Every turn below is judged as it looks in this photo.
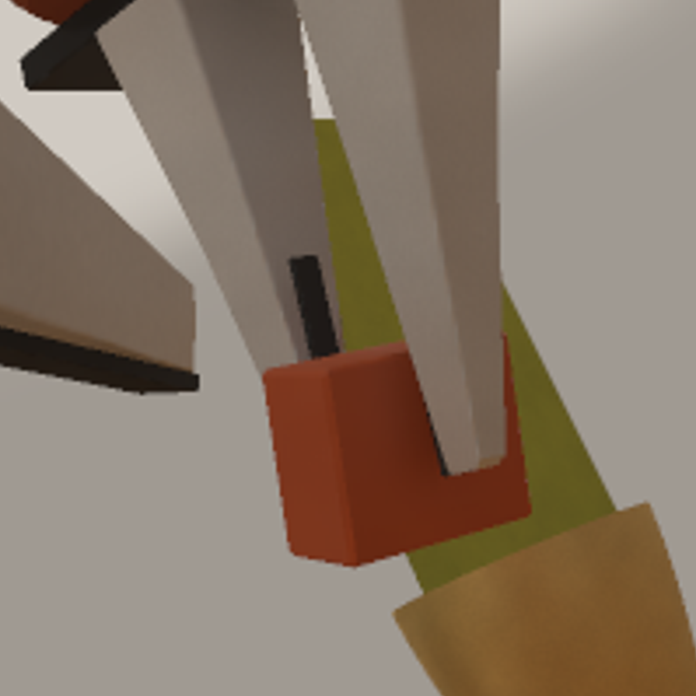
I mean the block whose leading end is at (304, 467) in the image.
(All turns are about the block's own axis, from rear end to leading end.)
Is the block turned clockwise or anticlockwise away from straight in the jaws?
Clockwise
